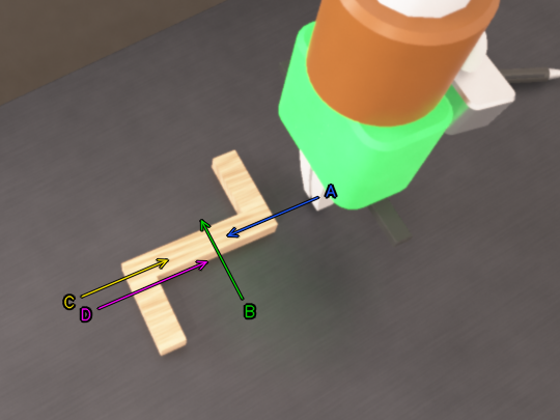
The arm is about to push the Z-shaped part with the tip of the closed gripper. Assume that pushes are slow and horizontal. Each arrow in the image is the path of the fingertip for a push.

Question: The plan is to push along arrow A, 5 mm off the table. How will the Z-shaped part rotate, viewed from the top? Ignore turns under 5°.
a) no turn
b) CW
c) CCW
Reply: a
